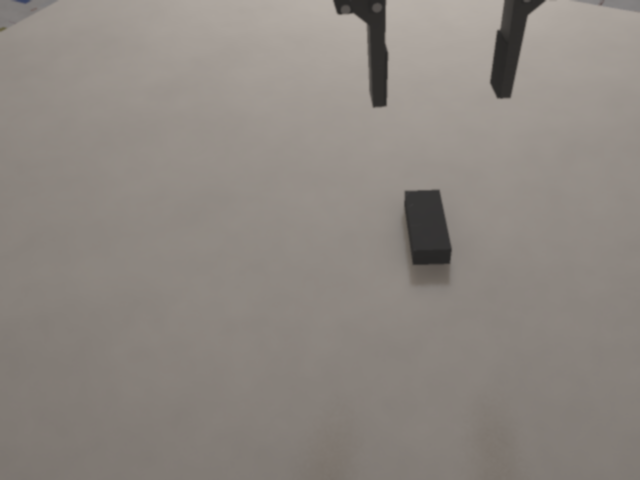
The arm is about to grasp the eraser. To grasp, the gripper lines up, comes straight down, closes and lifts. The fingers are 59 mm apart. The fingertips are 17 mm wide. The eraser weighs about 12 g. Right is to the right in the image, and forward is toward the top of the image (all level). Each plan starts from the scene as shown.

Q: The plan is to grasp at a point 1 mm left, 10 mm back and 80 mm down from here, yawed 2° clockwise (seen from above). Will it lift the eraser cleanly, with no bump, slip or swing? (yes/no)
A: no

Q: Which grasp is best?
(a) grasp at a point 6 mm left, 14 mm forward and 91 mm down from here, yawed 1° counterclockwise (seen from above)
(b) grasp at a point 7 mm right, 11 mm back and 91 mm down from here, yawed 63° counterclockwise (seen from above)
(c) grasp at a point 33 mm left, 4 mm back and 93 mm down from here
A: (a)

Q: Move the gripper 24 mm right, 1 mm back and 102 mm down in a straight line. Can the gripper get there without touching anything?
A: No

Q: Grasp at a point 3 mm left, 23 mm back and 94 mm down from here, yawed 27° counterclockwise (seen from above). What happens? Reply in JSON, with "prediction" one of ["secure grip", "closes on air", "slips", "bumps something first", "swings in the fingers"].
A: {"prediction": "secure grip"}

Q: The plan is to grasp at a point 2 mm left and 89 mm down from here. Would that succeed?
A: Yes.

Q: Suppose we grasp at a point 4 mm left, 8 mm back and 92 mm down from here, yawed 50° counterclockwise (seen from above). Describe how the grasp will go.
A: A finger hits the eraser on the way in.

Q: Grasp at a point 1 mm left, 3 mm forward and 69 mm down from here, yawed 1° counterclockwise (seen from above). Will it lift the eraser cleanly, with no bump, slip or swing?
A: No.

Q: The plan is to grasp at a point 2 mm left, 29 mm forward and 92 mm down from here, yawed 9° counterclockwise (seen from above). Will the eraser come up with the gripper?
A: No.
